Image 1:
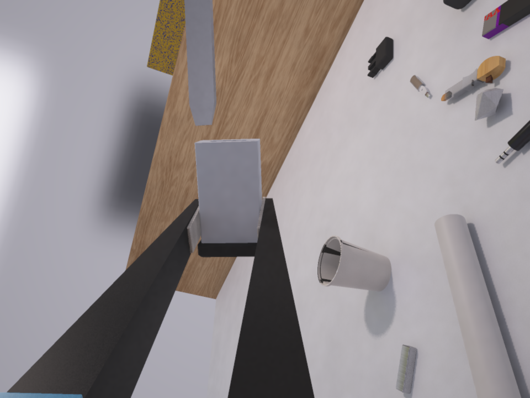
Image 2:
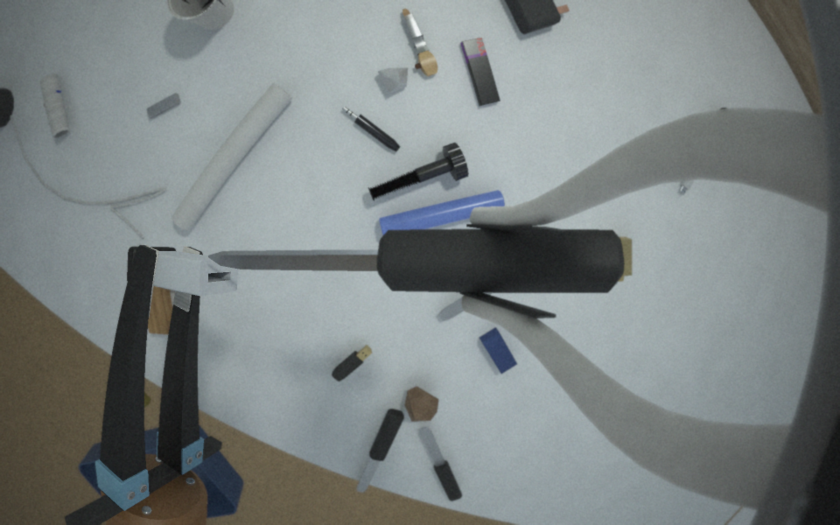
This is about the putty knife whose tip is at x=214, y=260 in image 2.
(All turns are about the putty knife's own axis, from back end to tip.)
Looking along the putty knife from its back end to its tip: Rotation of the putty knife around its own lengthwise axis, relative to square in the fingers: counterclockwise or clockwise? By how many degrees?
clockwise, 26°
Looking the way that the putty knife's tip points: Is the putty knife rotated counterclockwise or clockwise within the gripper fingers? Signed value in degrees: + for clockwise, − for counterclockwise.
+26
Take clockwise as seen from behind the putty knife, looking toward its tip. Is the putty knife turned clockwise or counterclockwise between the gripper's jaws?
clockwise
